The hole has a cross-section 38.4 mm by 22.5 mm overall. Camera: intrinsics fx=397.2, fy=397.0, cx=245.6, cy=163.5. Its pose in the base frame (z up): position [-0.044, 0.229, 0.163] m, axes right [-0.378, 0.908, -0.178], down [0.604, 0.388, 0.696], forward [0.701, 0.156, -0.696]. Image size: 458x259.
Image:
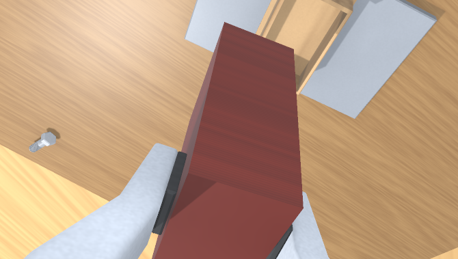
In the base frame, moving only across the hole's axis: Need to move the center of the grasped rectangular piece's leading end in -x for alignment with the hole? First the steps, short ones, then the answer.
Move right ≈ 15.4 mm, along [-0.21, 0.98, 0.00]
Move away from the camera ≈ 1.9 mm, along [0.98, 0.21, 0.00]
x: 15.4 × -0.21 + 1.9 × 0.98 = -1.4 mm
Answer: yes
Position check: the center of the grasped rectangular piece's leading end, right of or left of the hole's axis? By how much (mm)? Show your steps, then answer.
Leading end at [237, 87], hole at [294, 43]
Gap along the axis ≈ 40.2 mm
Pushed straight in, it lands at [257, 29]
Its miss has a component of 39.7 px left
Scale that way ≈ 2.58 px/mm
Offset = 39.7 / 2.58 = 15.4 mm
Answer: left, 15.4 mm
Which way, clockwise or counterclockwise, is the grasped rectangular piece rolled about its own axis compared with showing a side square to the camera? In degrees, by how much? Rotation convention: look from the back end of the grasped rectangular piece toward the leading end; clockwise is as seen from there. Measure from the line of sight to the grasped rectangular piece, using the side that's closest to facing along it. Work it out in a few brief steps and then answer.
Across its leading end, its midline runs from [205, 76] to [268, 98]
Square to the camera, that would run from [203, 82] to [270, 92]
So it's rolled about 13° clockwise
Answer: clockwise, 13°
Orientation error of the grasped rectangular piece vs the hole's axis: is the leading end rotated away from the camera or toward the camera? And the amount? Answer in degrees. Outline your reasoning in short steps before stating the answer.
If it were straight, the grasped rectangular piece would be seen about 36° from end-on
It's seen about 32° from end-on
Its back end leans 36 - 32 = 4° toward the camera, so its leading end points away from the camera
Answer: away, 4°
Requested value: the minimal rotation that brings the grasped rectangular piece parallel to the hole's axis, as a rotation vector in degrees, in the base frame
[5, 5, 0]
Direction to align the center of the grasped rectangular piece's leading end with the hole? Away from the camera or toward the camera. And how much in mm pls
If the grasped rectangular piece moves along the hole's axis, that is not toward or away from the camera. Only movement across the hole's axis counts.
away, 1.9 mm
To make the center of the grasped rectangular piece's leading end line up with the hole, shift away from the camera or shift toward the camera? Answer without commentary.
away
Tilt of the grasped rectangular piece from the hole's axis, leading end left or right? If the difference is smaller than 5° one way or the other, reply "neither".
left
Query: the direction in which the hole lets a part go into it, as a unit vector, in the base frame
[0.00, 0.00, -1.00]
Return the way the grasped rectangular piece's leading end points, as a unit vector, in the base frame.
[0.08, -0.09, -0.99]
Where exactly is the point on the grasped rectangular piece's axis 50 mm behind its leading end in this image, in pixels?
[220, 208]
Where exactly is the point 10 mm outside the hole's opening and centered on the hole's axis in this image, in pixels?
[292, 56]
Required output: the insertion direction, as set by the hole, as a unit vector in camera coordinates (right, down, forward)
[0.18, -0.70, 0.70]
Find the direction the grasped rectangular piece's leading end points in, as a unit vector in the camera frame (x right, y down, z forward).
[0.06, -0.68, 0.73]
